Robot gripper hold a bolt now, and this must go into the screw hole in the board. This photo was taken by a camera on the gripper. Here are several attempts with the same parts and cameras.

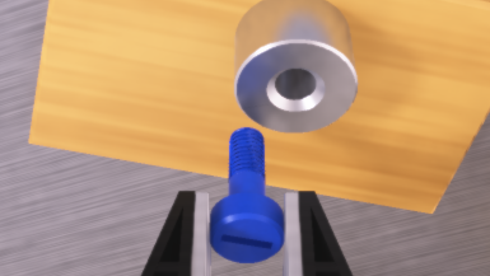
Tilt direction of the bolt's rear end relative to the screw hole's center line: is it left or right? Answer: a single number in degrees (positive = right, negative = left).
0
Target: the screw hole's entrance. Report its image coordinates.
[295, 89]
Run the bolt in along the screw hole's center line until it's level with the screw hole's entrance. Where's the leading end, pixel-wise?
[246, 138]
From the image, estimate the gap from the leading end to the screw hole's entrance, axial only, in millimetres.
0.1

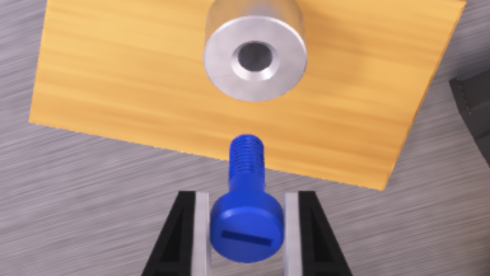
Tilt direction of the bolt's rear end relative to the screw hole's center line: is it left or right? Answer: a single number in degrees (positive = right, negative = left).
0
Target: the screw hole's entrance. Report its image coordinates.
[255, 61]
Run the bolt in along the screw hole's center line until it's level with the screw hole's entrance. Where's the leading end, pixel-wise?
[246, 67]
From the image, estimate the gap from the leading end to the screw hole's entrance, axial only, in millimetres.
24.0

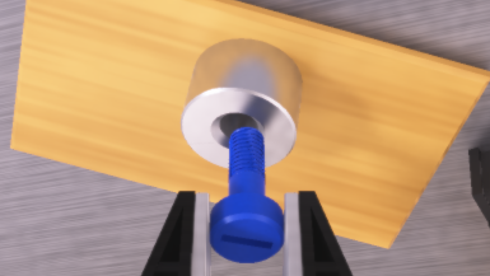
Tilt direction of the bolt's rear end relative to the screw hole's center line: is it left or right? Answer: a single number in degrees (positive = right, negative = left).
7
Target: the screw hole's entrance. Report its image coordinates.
[237, 132]
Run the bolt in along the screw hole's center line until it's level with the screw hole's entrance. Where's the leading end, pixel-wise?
[248, 130]
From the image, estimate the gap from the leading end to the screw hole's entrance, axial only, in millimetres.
1.9

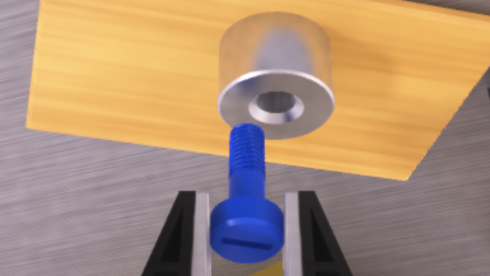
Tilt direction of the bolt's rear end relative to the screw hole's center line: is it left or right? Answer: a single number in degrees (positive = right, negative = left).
0
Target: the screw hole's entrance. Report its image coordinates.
[276, 108]
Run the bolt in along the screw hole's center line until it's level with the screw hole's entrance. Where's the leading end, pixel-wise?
[247, 111]
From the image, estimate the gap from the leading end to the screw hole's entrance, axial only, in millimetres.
4.7

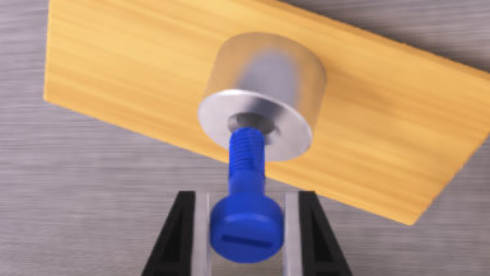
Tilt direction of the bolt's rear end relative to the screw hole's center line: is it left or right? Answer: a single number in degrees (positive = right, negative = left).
12
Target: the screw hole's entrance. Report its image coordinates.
[253, 129]
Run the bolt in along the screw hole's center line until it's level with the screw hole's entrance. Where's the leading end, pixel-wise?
[249, 131]
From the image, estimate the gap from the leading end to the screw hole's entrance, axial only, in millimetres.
1.5
